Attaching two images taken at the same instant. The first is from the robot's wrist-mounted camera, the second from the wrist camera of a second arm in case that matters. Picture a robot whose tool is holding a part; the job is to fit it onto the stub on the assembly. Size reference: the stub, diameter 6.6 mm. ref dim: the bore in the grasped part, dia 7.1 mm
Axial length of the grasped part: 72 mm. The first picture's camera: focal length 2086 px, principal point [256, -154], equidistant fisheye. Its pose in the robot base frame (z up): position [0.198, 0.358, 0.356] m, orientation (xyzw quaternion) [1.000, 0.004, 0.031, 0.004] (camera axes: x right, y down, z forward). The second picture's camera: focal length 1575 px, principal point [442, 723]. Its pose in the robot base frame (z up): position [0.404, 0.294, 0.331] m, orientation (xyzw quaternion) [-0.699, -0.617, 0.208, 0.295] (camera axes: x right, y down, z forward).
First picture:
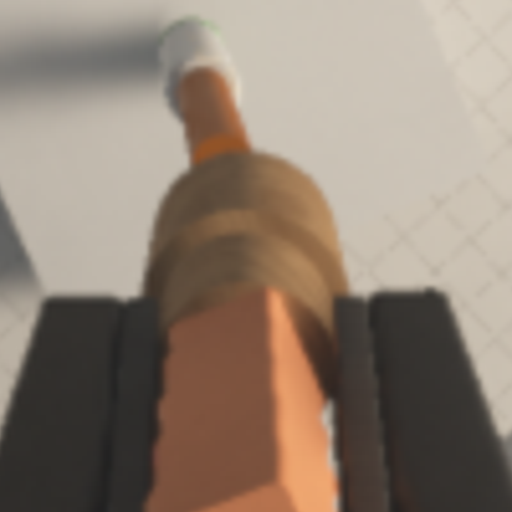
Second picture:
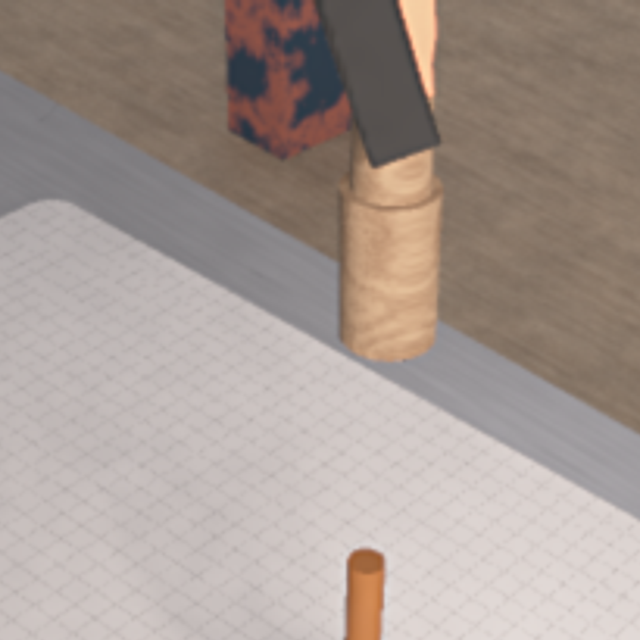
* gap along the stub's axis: 44.2 mm
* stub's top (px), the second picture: [366, 561]
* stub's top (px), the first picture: [224, 167]
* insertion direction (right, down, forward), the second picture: [-0.07, 0.67, 0.74]
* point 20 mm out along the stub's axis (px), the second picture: [371, 467]
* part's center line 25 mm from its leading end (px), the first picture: [245, 320]
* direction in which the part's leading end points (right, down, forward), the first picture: [-0.01, -0.03, 1.00]
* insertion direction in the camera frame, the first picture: [-0.06, -0.01, 1.00]

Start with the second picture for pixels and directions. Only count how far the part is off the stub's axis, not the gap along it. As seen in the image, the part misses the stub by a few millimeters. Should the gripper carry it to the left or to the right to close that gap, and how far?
To the left, 1.4 mm

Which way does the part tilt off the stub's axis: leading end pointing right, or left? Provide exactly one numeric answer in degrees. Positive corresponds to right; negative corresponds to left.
2
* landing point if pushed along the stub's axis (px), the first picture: [219, 152]

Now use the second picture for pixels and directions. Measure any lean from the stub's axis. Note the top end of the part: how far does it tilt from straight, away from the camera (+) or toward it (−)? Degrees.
3°

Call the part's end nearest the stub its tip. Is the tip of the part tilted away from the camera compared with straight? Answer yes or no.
no
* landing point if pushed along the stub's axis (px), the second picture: [375, 558]

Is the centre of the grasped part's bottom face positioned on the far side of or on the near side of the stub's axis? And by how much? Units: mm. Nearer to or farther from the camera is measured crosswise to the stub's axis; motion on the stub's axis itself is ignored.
0.8 mm to the far side
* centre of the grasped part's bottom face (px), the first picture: [244, 239]
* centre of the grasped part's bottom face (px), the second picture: [387, 336]
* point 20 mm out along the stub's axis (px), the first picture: [234, 203]
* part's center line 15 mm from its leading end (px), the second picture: [389, 243]
